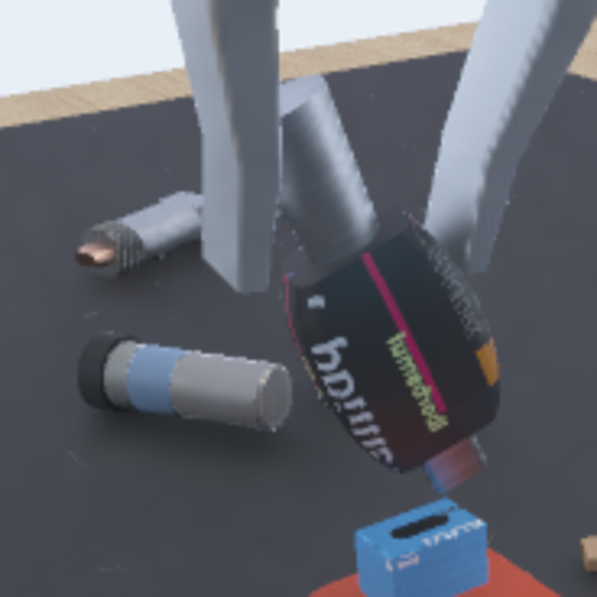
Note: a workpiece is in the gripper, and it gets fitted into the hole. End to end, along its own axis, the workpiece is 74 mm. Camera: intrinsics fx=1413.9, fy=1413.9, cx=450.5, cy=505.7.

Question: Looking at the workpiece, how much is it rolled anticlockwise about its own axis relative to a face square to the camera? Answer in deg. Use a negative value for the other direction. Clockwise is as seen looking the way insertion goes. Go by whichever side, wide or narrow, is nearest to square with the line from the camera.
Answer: 8
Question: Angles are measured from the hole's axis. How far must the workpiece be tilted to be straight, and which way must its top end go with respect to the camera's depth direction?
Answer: 11 degrees, top end away from the camera
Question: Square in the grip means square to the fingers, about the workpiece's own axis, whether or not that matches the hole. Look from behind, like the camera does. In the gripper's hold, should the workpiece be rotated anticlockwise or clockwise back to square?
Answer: It should be rotated anticlockwise by 13 degrees.
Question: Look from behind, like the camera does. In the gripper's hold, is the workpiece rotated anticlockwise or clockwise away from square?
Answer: It's rotated clockwise by 13 degrees.
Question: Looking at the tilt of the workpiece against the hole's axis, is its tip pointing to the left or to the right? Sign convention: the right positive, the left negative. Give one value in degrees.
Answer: 19
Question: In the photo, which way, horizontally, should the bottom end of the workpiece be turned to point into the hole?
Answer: Left
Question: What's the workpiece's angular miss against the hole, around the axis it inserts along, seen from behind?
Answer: 13 degrees clockwise
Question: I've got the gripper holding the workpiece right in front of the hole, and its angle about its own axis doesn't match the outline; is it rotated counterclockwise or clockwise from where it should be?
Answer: It's rotated 13° clockwise from where it should be.
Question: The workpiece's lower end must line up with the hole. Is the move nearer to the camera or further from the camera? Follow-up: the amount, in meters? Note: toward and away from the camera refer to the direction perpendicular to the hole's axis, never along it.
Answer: Nearer, 0.0100 m
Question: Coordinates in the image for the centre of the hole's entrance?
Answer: (420, 526)
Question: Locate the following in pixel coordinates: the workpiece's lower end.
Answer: (460, 476)
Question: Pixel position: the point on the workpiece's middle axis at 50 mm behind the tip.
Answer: (343, 240)
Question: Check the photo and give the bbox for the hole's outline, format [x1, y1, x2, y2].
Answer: [390, 513, 449, 539]
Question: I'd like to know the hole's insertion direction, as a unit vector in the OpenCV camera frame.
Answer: [0.05, 0.87, 0.48]
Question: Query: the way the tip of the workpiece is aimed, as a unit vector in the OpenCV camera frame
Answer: [0.36, 0.71, 0.61]
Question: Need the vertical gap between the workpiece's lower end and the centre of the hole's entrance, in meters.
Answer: 0.0037 m
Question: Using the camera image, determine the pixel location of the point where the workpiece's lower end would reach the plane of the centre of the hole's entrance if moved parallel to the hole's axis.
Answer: (461, 495)
